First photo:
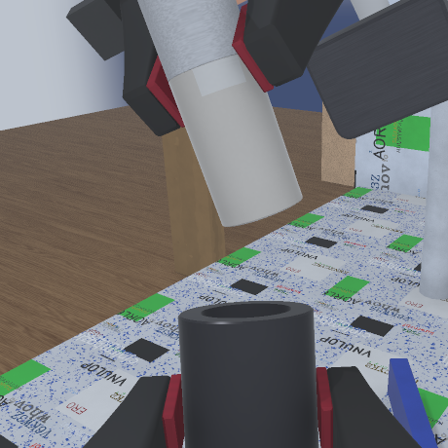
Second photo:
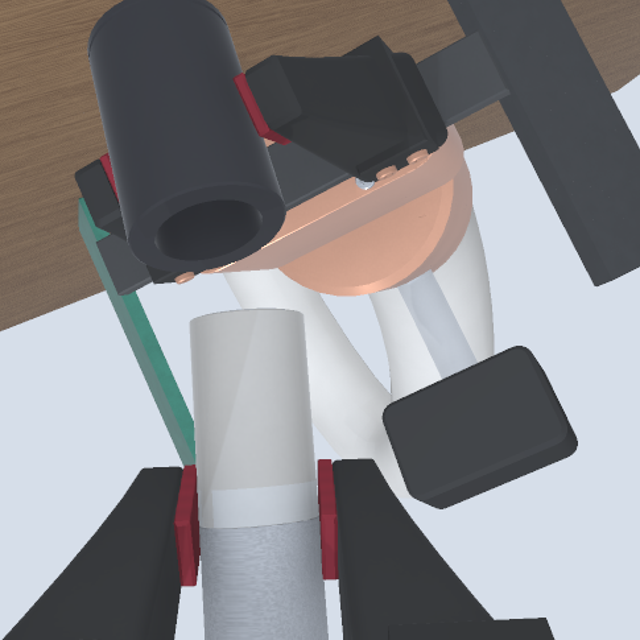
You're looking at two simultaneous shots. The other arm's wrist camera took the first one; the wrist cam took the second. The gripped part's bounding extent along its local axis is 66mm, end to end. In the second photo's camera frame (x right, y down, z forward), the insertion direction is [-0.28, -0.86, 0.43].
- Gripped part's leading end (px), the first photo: (263, 212)
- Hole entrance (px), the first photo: (246, 310)
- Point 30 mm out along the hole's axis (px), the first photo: (239, 166)
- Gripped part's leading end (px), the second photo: (246, 317)
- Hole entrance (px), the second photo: (209, 231)
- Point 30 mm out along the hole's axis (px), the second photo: (250, 387)
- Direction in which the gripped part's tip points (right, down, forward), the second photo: [-0.08, -0.98, 0.19]
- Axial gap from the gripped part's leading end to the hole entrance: 20 mm
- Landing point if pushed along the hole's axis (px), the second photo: (217, 212)
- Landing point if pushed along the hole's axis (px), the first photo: (267, 306)

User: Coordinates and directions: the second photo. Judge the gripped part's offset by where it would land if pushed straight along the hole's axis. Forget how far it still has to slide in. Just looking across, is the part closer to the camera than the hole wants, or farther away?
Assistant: closer

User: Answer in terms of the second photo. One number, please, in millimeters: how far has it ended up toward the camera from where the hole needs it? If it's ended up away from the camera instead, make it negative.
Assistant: +6 mm

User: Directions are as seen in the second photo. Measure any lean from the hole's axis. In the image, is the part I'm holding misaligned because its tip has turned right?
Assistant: Yes

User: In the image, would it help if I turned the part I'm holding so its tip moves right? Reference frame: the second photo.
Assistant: No

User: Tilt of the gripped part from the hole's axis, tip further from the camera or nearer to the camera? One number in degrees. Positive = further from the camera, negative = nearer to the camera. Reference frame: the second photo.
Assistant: -16

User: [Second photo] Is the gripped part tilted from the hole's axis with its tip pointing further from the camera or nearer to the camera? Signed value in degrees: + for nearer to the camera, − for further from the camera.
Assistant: 16
